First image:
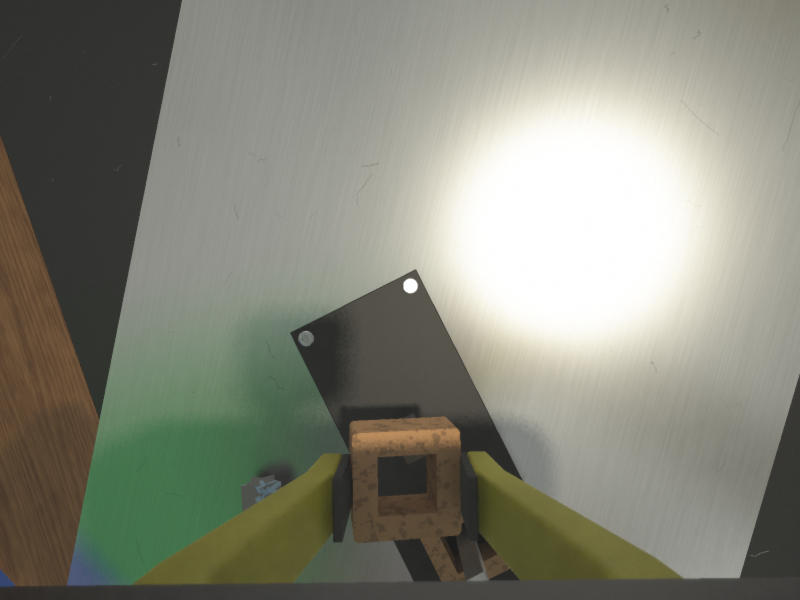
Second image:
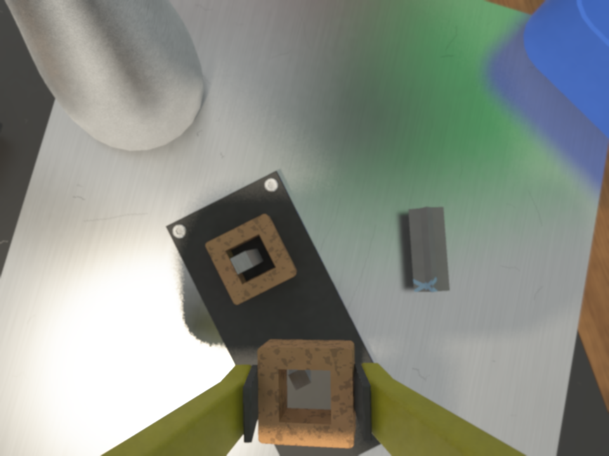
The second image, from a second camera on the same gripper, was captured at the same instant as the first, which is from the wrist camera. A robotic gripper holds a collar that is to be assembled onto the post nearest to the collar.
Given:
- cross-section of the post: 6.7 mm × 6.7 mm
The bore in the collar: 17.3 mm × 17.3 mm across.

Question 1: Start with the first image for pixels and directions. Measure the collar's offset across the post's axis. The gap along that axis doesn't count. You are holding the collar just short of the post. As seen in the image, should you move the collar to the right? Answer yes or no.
Yes
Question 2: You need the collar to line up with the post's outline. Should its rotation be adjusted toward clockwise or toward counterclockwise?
It should be adjusted toward counterclockwise.
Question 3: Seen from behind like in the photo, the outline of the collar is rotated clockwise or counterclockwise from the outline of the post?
clockwise
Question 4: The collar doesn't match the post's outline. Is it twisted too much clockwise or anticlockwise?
clockwise
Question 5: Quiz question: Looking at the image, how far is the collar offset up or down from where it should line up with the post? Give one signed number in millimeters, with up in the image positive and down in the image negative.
-1.9 mm
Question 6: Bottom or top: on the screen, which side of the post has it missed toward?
bottom
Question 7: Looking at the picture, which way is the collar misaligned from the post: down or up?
Down
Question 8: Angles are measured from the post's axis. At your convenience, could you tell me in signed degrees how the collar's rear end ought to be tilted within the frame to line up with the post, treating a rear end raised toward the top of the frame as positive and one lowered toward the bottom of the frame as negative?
+2.1°
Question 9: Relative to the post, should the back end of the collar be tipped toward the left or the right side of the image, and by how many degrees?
Toward the left side, 8.7 degrees
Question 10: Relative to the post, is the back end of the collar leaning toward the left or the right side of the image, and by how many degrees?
Toward the right side, 8.7 degrees
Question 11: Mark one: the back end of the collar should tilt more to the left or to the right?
left
